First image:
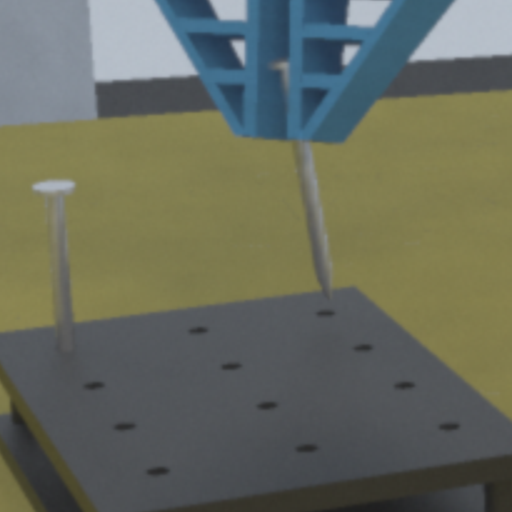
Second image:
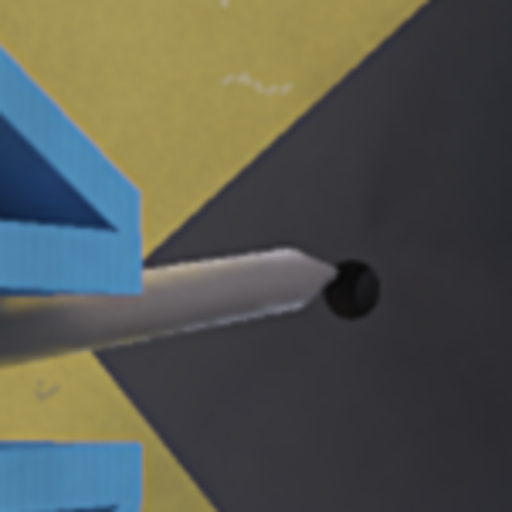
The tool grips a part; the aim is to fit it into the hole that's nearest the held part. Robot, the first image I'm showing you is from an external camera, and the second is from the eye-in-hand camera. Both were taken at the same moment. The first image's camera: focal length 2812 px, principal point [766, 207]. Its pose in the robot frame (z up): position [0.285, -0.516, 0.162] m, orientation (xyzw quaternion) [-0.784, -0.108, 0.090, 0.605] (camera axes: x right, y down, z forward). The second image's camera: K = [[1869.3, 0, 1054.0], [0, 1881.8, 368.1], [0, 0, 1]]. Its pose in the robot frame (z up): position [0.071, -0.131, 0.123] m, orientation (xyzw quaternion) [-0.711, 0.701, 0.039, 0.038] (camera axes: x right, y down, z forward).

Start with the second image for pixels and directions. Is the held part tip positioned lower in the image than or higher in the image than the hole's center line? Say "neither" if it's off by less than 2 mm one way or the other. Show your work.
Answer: Tip at [333, 271], hole at [351, 289]
Gap along the axis ≈ 2.6 mm
Pushed straight in, it lands at [355, 274]
Its miss has a component of 16.1 px toward the top of the picture
Scale that way ≈ 17.25 px/mm
Offset = 16.1 / 17.25 = 0.9 mm
Answer: neither
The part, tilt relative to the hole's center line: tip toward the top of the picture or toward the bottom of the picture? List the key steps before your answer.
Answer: Tip at [333, 271]
20 mm back along its center line: [120, 309]
If it were straight, that would be at [120, 249]
The difference has a component of 59.4 px toward the bottom of the picture
At about 21.71 px/mm, that's 59.4 / 21.71 = 2.7 mm
Its back end leans asin(2.7 / 20) = 8° that way, so its tip points toward the top of the picture
Answer: up
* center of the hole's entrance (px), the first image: [325, 313]
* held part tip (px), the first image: [329, 299]
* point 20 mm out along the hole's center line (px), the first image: [319, 204]
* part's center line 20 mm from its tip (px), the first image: [309, 190]
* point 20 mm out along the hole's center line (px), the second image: [149, 272]
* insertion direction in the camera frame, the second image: [0.11, 0.00, 0.99]
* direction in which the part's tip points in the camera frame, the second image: [0.11, -0.14, 0.98]
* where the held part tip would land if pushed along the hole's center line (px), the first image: [329, 314]
